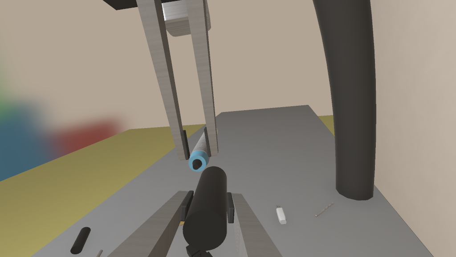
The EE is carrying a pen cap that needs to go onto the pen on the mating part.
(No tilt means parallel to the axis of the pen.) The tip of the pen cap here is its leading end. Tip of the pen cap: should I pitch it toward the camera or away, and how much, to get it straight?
Toward, 5°
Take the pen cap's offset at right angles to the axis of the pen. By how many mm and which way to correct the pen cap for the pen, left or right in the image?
14 mm left
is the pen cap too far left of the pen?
no
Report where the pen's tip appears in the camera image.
(195, 167)
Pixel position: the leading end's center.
(213, 178)
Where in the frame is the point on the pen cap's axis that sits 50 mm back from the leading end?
(205, 229)
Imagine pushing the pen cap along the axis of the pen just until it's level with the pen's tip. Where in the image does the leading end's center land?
(214, 173)
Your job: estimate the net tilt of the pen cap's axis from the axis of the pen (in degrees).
5°
